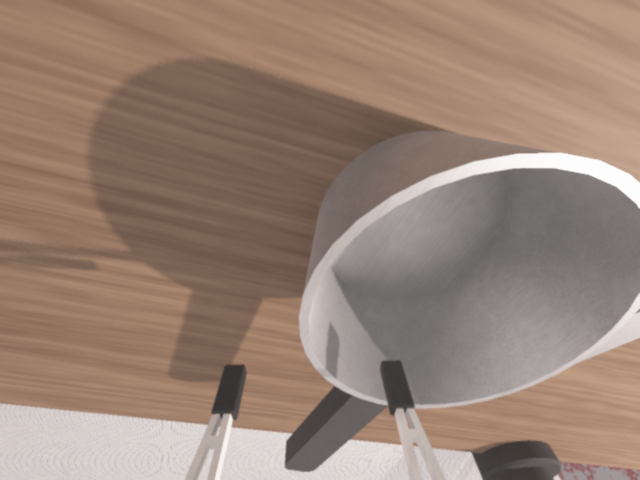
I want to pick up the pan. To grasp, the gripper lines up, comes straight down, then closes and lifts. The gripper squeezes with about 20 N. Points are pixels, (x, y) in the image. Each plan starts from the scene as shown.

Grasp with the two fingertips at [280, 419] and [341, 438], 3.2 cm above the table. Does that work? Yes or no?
No

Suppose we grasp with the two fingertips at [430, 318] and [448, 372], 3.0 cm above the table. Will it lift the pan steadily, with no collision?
Yes

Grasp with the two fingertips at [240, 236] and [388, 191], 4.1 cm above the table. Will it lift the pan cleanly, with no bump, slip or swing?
No.

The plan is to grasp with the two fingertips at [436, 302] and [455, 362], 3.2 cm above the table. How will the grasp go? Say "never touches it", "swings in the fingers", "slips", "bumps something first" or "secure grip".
secure grip
